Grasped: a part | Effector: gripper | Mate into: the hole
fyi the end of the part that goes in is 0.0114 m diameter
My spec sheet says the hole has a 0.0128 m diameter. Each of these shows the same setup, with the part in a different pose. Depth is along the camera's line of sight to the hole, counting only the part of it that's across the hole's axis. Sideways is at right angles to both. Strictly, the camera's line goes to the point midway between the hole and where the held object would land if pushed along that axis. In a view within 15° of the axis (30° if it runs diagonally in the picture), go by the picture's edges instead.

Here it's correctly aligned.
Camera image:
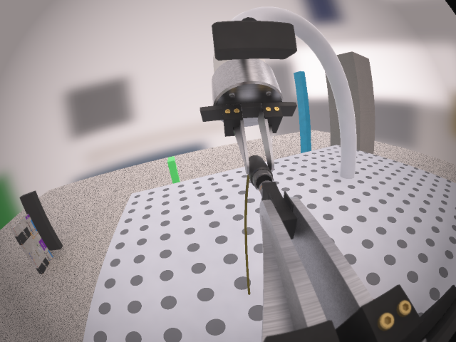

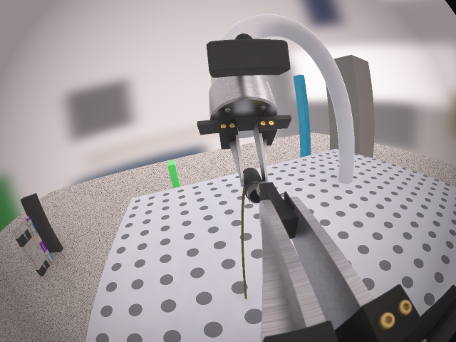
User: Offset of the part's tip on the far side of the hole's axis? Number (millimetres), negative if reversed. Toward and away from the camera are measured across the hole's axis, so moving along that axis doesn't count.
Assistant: -10.7
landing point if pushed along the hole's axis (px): (260, 182)

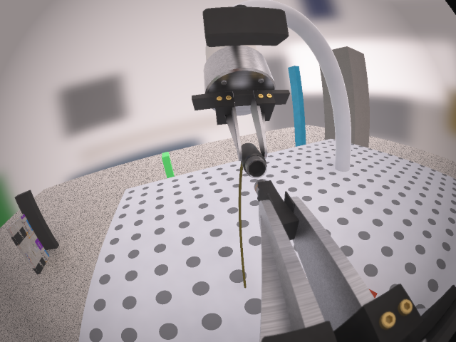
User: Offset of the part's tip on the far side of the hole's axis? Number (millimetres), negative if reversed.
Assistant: 8.5
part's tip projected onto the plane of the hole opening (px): (258, 179)

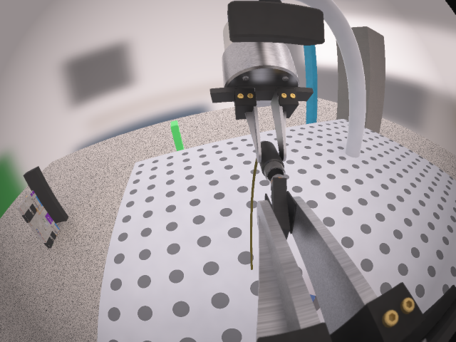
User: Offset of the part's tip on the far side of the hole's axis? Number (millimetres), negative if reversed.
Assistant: -1.8
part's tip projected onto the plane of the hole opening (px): (276, 173)

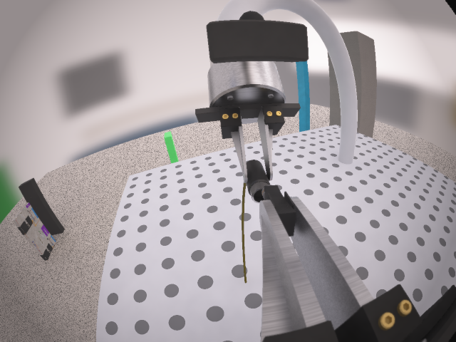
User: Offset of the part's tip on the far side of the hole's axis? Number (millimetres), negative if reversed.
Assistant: -3.7
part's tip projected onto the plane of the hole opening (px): (268, 189)
